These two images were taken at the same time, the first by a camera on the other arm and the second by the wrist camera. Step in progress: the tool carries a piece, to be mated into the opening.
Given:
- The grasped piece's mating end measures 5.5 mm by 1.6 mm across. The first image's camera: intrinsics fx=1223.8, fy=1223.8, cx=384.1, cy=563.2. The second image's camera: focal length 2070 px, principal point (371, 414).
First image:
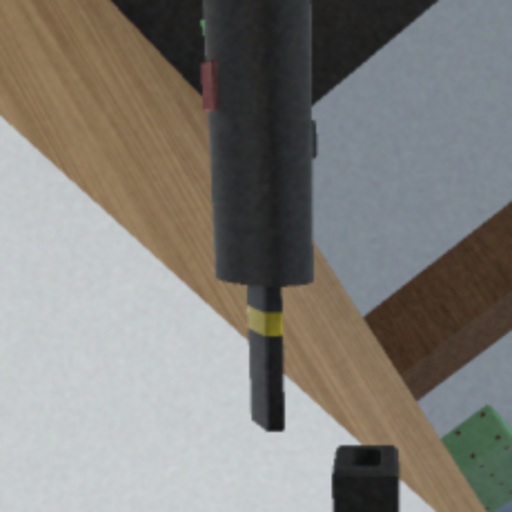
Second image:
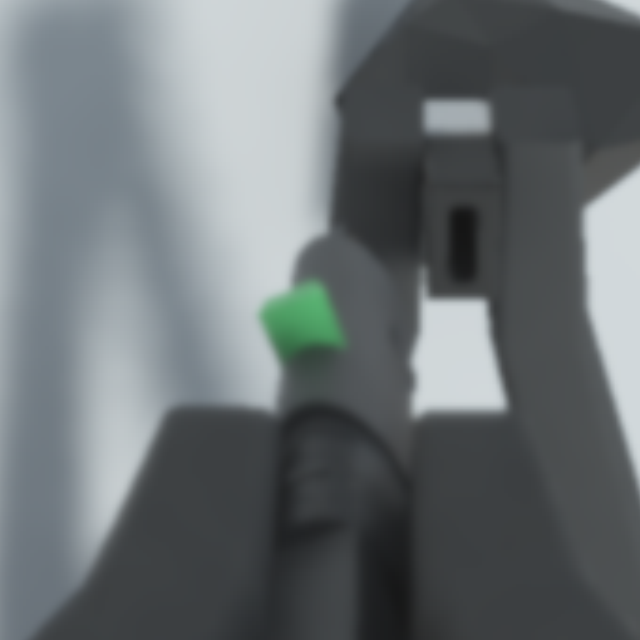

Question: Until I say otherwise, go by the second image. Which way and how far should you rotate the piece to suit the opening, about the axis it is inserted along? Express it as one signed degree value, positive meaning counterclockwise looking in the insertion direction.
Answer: -21.4°

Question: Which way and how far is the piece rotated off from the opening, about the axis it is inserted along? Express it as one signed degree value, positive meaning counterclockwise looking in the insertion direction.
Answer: +21.4°

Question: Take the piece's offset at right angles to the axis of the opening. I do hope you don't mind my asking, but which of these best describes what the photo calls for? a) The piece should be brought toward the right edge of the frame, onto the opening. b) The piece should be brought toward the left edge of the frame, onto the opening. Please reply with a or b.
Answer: a

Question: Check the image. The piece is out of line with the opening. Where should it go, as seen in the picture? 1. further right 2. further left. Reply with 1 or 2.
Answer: 1

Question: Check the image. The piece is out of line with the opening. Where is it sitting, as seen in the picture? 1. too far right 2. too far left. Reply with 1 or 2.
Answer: 2

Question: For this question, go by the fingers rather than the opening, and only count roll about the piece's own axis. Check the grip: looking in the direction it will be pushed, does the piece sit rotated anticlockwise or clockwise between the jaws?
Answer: It sits rotated anticlockwise between the jaws.

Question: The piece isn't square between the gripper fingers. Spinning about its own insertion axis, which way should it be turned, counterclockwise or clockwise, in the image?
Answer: clockwise

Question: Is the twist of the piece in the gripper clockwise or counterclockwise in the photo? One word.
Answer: counterclockwise
